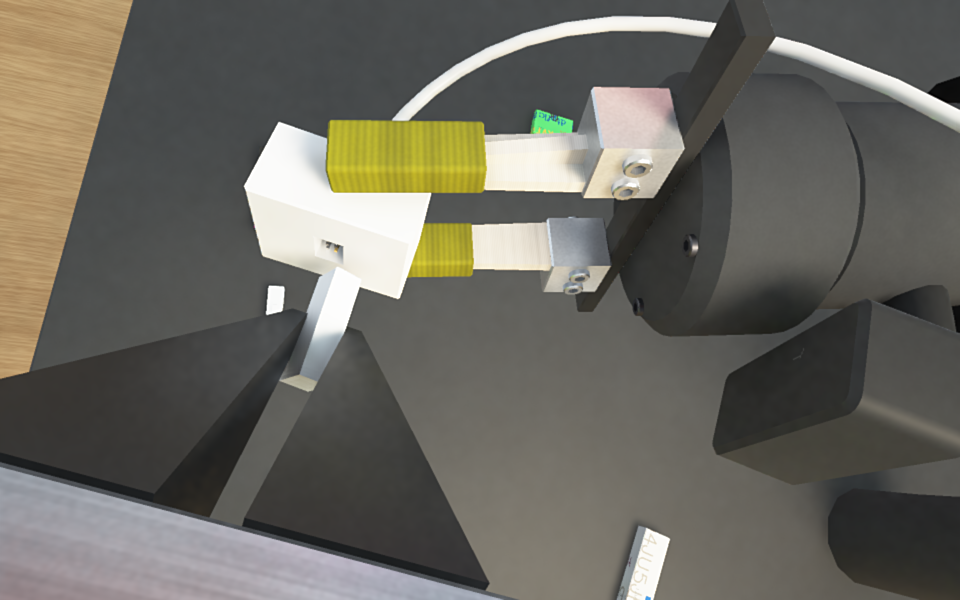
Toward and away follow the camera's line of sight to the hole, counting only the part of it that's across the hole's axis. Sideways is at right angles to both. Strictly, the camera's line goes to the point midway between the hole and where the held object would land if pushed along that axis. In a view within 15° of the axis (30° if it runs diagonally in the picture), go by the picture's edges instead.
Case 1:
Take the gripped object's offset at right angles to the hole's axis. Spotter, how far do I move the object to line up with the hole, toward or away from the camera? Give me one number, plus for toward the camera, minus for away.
+2 mm
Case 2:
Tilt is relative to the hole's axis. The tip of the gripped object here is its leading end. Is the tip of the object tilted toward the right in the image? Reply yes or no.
no
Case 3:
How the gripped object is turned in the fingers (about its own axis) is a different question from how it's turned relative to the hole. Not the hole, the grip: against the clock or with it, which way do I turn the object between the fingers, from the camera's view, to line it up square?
against
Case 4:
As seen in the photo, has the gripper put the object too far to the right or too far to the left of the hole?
It has put it too far to the right.
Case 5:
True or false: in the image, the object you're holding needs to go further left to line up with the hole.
True
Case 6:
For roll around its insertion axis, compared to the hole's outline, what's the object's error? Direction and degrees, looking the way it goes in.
Clockwise 29°
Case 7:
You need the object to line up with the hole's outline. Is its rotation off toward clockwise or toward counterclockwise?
It's off toward clockwise.
